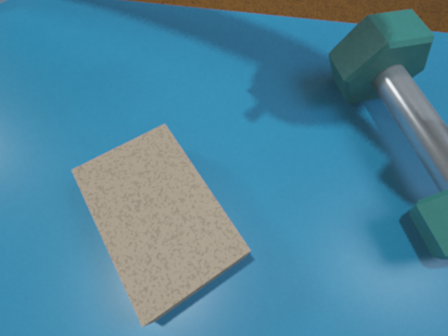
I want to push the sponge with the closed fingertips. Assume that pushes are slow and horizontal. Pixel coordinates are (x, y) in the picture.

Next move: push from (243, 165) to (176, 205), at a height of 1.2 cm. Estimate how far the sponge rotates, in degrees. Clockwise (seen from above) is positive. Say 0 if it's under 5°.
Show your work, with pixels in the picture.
In the picture, it goes mostly left.
The center of mass is at (160, 214).
The push's line passes through the center of mass.
Pushing left, through the center of mass, slides it with almost no turn.
Answer: 0
